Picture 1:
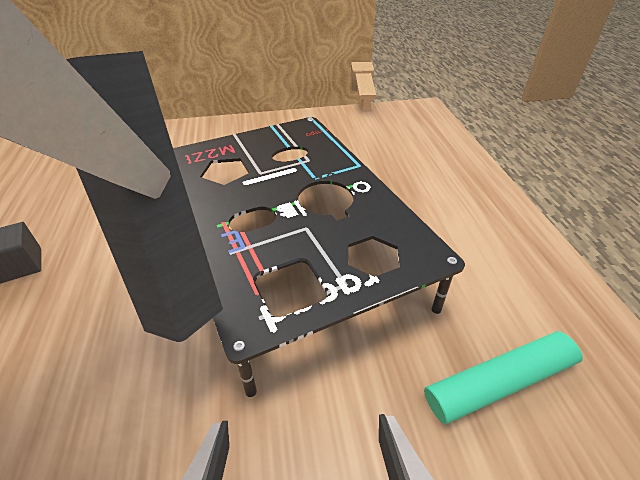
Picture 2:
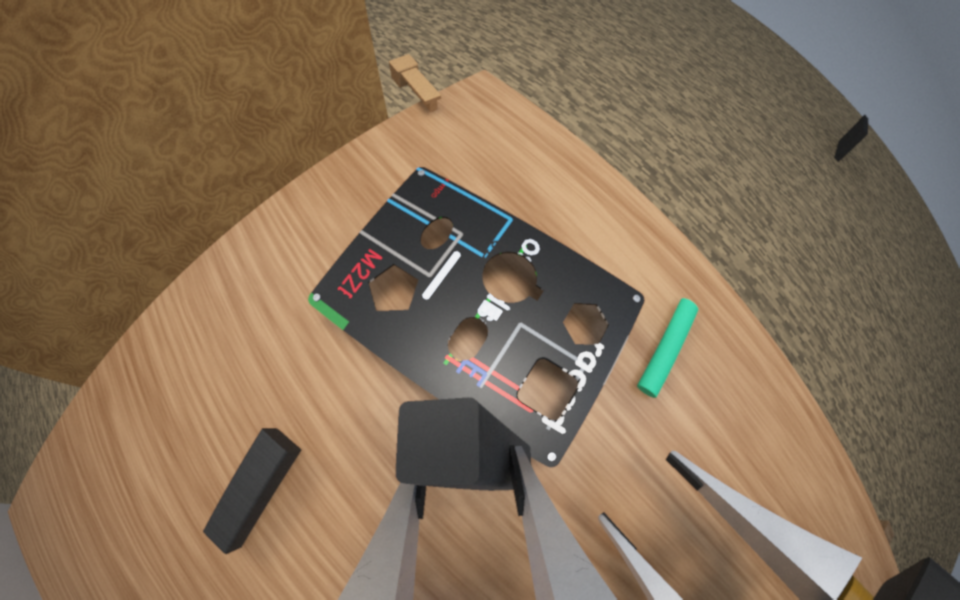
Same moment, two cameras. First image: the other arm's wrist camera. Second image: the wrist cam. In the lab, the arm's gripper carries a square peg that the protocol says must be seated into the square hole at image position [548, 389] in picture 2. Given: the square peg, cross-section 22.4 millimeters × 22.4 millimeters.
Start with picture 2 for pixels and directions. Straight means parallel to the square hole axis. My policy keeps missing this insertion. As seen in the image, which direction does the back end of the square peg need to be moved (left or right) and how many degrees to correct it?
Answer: Right, 17.5 degrees

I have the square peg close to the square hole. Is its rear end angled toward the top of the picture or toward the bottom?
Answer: Top

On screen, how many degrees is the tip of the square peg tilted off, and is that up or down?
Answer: 11.2°, down

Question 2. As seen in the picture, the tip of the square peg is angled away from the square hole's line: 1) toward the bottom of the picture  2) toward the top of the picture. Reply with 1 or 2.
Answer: 1

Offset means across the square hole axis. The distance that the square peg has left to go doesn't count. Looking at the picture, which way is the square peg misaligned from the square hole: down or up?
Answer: Down

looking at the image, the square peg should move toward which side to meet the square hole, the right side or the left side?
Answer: the right side

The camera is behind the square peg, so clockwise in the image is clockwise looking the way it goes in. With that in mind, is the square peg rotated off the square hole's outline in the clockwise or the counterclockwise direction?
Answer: It's rotated off in the counterclockwise direction.

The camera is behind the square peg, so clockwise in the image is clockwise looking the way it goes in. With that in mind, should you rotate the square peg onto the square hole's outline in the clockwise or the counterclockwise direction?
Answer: Rotate it in the clockwise direction.

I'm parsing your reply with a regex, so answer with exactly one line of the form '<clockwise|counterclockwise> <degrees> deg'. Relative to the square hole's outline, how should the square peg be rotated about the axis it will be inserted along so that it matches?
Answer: clockwise 34.9 deg
